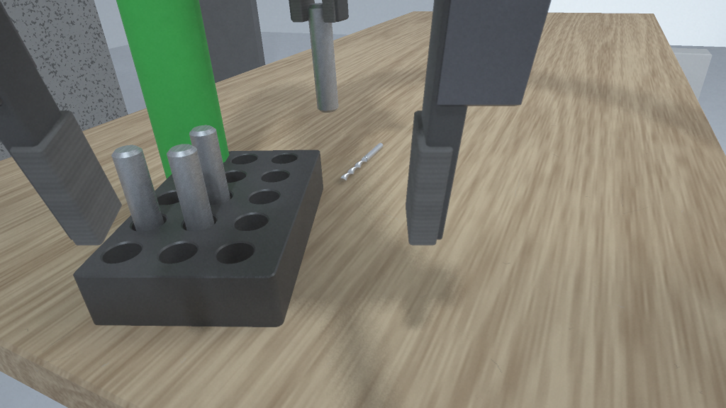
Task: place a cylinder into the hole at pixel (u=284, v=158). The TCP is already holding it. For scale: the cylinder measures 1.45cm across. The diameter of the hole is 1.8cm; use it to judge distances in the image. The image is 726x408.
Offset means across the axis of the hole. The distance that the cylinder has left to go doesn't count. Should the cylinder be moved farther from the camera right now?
No

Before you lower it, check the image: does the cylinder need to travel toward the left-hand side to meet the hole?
Yes

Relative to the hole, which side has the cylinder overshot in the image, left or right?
Right
